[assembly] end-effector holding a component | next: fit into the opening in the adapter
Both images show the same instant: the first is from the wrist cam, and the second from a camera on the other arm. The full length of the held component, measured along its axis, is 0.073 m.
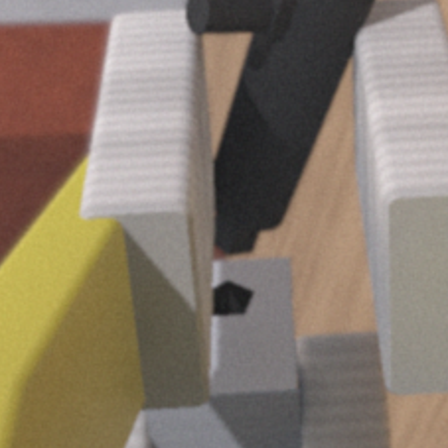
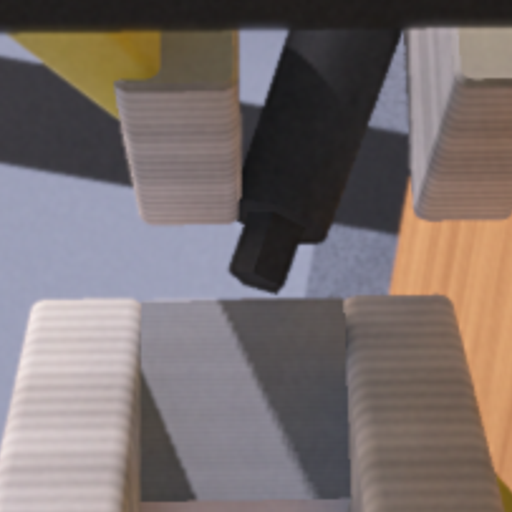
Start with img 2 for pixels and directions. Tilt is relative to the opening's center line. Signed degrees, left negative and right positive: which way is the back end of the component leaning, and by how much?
+20°
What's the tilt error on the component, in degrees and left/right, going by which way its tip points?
20° left
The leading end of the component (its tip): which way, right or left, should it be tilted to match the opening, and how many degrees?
Right, 20°
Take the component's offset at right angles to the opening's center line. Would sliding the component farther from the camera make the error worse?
Yes
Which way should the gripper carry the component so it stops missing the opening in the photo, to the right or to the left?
It should carry it to the left.
